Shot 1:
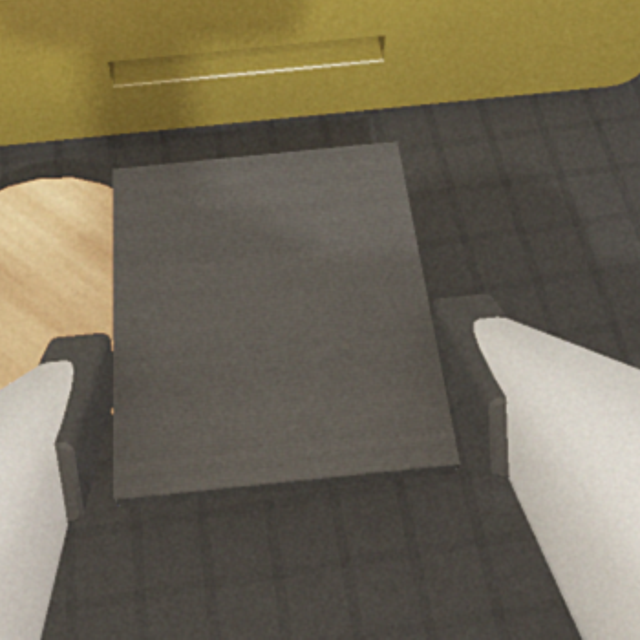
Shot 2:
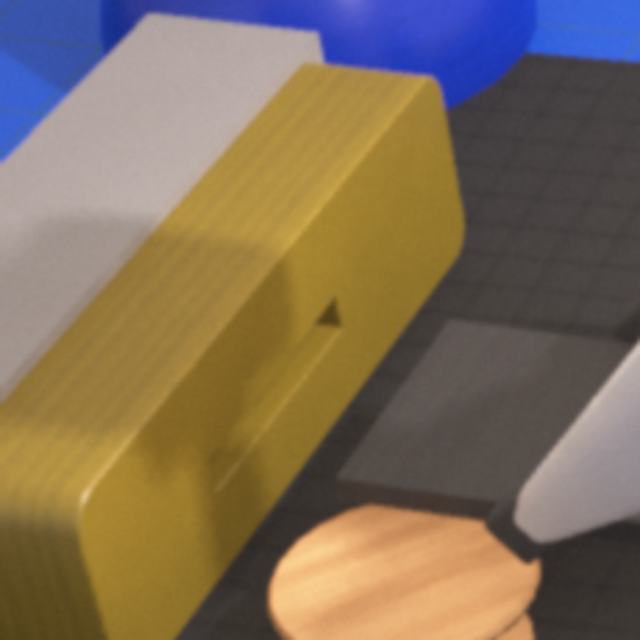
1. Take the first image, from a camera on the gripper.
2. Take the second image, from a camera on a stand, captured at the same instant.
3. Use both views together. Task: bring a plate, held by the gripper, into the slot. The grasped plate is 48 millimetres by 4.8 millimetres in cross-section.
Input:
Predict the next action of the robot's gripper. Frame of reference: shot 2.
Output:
It's lined up and straight, so guide it straight in.
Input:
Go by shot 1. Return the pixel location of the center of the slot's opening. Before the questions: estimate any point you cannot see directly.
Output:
(247, 61)
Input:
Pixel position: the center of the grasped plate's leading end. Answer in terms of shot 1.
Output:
(255, 162)
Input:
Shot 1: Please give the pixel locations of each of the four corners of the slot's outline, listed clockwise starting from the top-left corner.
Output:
(107, 62), (384, 36), (382, 60), (114, 86)
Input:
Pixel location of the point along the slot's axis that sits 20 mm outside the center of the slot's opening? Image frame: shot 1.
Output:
(256, 151)
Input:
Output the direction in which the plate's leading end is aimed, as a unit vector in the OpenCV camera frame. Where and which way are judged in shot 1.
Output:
[-0.09, -0.84, 0.53]
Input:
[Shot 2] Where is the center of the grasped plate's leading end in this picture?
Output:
(396, 407)
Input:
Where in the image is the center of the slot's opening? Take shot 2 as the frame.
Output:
(278, 391)
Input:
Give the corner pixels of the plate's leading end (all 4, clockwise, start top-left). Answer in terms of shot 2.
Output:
(449, 319), (453, 341), (339, 500), (334, 478)
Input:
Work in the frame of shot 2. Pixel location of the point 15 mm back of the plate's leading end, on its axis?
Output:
(476, 418)
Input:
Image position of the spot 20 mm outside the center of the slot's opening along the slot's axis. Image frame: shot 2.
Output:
(383, 405)
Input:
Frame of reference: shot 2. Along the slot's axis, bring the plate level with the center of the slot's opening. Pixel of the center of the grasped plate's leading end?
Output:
(277, 390)
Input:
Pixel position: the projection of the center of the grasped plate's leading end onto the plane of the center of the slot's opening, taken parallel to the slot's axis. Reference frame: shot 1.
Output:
(245, 60)
